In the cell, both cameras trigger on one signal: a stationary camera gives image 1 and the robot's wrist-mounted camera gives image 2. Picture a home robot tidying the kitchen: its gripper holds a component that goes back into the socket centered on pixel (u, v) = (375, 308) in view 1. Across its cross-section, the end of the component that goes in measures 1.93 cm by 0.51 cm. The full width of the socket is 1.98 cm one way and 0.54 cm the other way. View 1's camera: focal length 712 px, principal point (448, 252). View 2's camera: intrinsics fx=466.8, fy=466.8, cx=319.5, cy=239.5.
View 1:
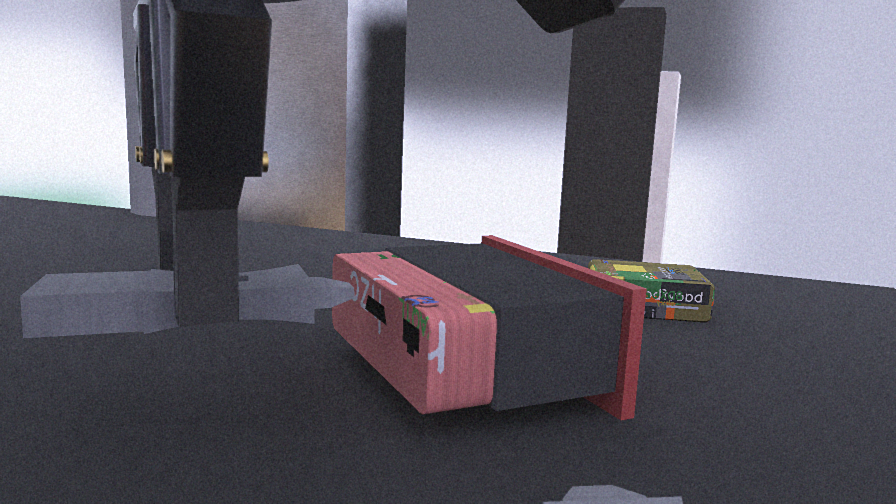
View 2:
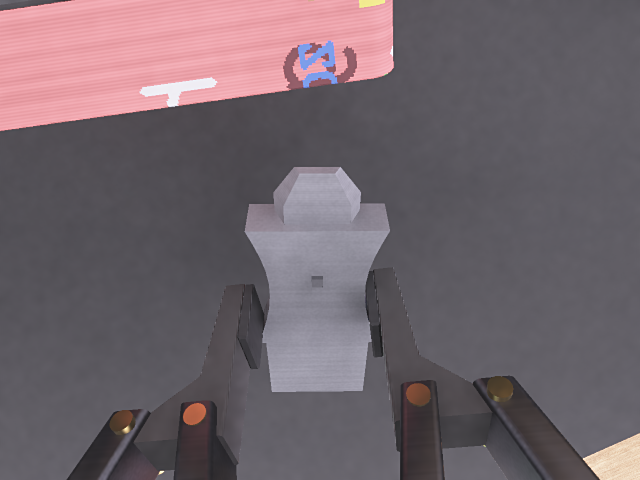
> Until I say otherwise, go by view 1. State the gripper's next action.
Swing the component's back end 7° towards the camera, pivoting on its tip. Twist it 3° clockwise, as seen from its back end. Move the component 6 mm down in the image and 26 mm away from the camera. Then push it straight in.
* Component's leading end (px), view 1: (351, 289)
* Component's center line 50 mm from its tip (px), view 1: (153, 298)
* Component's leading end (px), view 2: (317, 170)
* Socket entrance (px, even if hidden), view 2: (191, 86)
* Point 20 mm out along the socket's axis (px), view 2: (216, 168)
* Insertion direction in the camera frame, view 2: [-0.12, -0.75, -0.65]
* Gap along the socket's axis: 16 mm
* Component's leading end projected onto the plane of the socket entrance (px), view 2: (306, 97)
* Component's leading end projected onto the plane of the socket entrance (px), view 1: (405, 285)
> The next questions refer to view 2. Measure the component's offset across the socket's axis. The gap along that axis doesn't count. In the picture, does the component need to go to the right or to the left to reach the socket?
It needs to go to the left.
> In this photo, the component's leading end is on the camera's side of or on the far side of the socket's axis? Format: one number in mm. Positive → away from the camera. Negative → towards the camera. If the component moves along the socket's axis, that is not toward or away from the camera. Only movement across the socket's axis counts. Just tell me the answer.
-16
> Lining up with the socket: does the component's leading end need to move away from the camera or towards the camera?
Away
